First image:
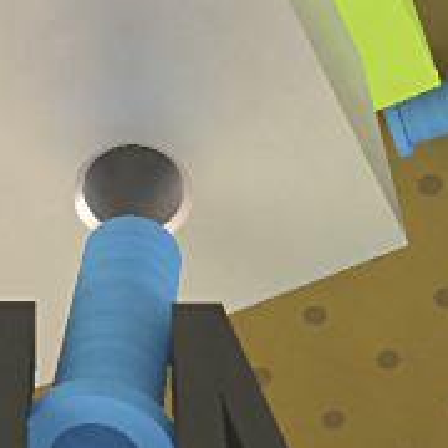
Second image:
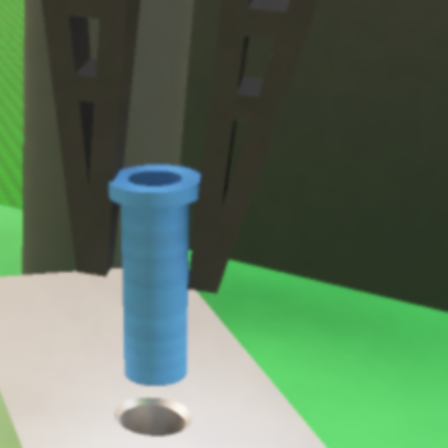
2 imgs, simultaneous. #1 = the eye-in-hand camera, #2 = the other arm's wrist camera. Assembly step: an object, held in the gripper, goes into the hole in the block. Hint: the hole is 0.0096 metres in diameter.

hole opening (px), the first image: (133, 194)
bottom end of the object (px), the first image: (132, 258)
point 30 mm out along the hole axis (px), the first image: (124, 398)
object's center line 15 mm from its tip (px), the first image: (114, 359)
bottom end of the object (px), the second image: (155, 372)
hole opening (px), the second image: (152, 416)
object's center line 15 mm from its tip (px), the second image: (155, 271)
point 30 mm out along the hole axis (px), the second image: (167, 218)
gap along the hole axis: 8.1 mm
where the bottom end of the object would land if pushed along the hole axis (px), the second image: (151, 422)
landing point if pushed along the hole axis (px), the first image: (134, 210)

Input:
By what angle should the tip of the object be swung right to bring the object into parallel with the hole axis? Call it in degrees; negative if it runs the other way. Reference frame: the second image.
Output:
-4

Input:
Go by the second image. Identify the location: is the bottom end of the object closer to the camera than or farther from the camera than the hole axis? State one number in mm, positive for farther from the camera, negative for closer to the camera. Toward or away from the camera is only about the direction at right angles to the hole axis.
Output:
-1.8

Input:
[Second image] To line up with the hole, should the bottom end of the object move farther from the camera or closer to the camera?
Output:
farther
